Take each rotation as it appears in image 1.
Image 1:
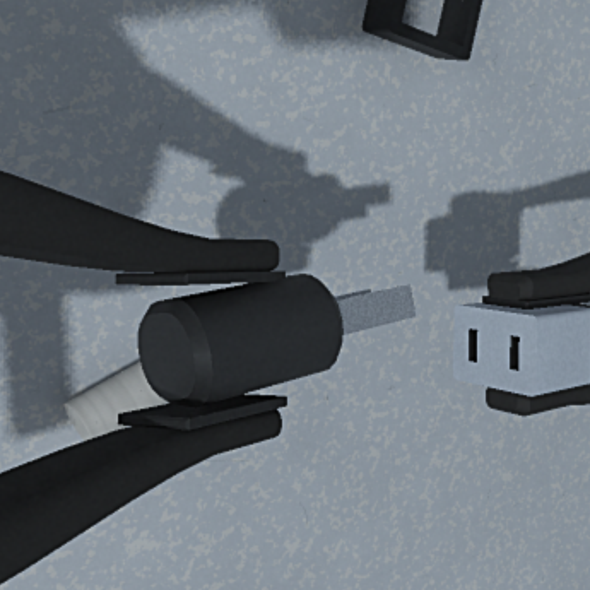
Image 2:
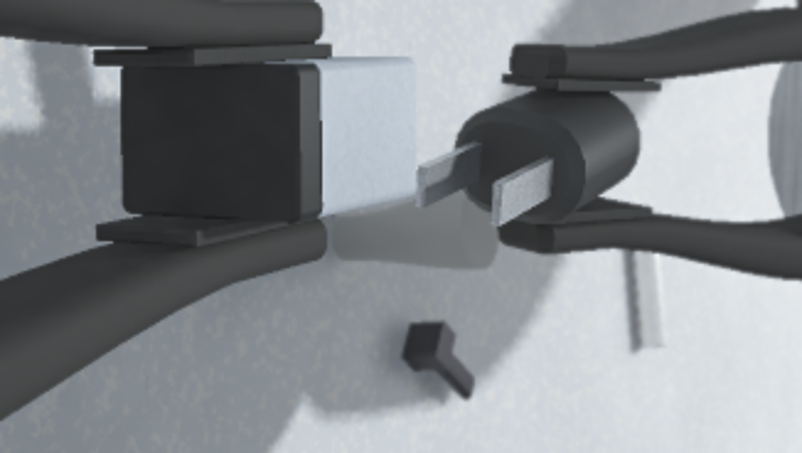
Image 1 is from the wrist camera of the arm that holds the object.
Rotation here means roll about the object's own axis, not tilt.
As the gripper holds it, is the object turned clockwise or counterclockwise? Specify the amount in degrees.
5.2° counterclockwise

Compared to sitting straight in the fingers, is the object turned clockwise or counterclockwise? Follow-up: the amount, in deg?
5.2° counterclockwise
